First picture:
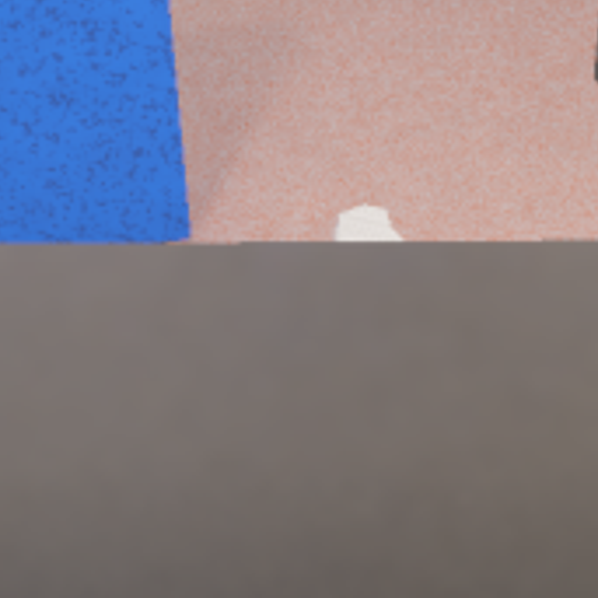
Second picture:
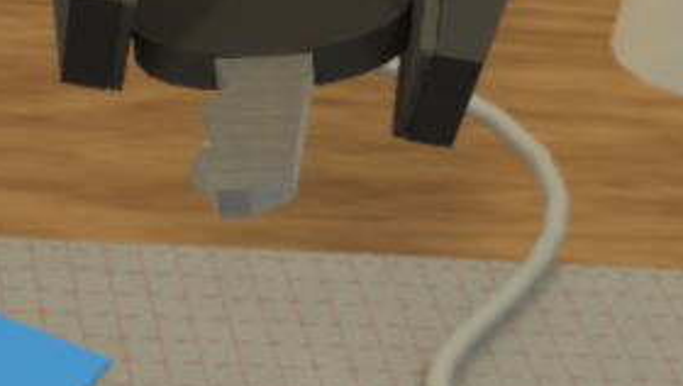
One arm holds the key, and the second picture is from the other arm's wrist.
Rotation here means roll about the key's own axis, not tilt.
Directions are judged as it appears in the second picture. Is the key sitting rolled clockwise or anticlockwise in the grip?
Anticlockwise
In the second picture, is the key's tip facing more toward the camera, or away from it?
Toward
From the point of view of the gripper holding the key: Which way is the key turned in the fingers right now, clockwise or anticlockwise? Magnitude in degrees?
Clockwise, 14.9 deg
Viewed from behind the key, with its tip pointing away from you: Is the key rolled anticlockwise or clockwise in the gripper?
Clockwise
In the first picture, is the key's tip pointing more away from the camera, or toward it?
Away
